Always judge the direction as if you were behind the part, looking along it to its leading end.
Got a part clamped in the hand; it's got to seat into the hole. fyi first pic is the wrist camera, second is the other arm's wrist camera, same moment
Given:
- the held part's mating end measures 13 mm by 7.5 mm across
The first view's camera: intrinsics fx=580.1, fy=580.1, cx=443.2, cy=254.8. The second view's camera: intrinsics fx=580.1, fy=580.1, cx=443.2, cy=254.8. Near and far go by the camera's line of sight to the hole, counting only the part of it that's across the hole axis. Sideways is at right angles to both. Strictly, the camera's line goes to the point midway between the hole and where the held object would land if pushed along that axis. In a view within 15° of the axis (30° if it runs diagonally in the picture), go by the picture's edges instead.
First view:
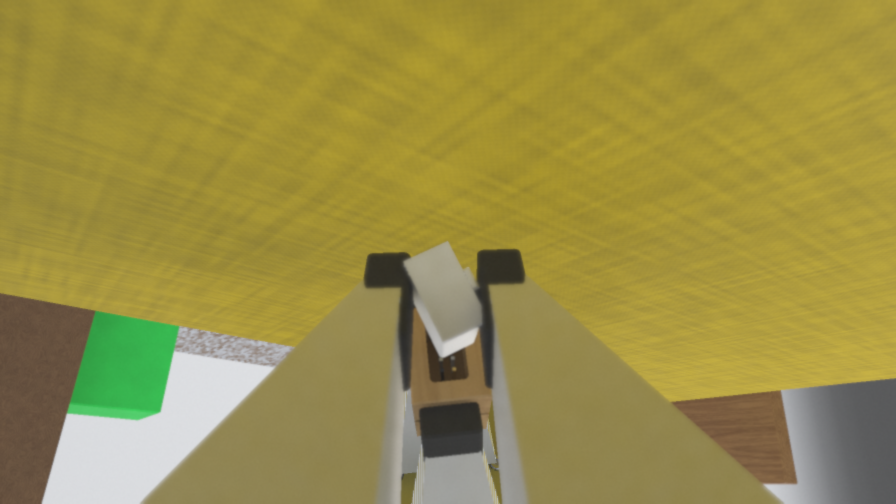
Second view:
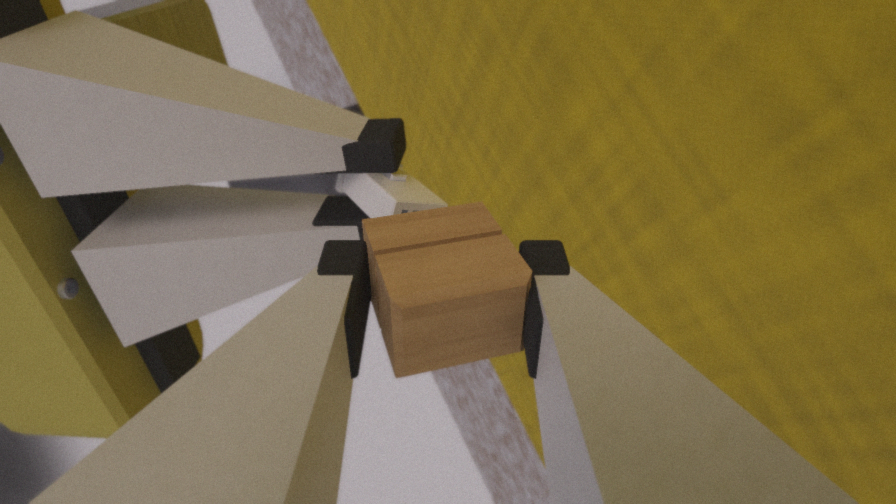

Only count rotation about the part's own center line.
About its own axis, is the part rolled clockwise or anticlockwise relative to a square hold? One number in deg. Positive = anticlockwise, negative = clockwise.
24
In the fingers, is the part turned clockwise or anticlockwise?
Anticlockwise
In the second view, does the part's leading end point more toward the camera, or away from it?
Toward
